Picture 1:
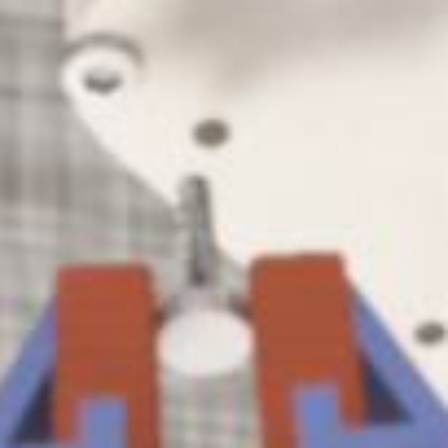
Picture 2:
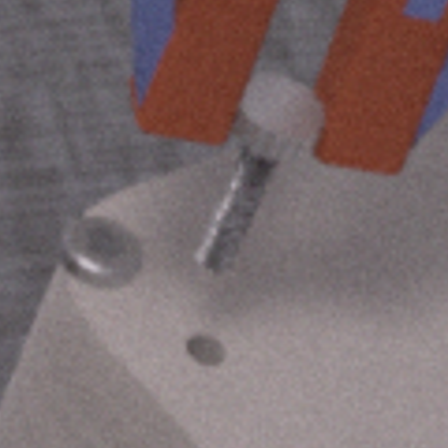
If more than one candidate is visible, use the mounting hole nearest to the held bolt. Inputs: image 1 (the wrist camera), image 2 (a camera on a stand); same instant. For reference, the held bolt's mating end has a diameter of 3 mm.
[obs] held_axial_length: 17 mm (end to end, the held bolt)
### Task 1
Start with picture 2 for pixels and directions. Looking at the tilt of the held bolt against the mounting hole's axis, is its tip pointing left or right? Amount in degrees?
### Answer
left, 0.6 degrees
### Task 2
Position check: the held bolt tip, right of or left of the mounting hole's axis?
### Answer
left
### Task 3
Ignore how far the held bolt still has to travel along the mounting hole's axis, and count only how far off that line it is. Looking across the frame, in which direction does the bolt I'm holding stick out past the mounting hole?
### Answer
To the left.
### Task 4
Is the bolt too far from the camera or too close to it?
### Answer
Too far from the camera, by 1 mm.
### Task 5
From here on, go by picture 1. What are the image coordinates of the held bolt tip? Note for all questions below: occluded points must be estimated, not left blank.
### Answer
[193, 185]
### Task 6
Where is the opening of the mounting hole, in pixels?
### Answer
[211, 133]
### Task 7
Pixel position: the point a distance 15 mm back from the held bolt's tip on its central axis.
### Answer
[203, 326]
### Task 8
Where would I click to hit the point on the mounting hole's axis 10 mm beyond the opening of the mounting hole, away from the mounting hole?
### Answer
[217, 220]
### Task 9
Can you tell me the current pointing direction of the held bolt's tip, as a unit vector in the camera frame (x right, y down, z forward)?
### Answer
[-0.05, -0.73, 0.69]
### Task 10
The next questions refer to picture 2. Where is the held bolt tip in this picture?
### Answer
[213, 259]
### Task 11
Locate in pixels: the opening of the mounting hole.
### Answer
[206, 350]
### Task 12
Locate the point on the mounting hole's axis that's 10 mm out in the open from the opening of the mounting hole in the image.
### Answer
[245, 261]
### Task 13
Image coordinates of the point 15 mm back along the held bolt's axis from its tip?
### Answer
[274, 122]
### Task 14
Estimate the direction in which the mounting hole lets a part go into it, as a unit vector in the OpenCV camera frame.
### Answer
[-0.37, 0.75, 0.55]
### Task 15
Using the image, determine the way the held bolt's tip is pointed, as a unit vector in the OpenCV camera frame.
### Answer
[-0.38, 0.75, 0.55]
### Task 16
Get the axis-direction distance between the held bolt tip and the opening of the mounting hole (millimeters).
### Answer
8 mm
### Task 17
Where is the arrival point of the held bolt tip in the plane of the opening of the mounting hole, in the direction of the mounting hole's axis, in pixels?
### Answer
[183, 329]
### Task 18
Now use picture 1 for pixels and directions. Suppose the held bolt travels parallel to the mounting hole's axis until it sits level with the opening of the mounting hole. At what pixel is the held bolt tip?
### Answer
[189, 118]
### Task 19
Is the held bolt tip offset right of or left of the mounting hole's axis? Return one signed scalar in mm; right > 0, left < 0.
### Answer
-2
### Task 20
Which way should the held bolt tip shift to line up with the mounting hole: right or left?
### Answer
right
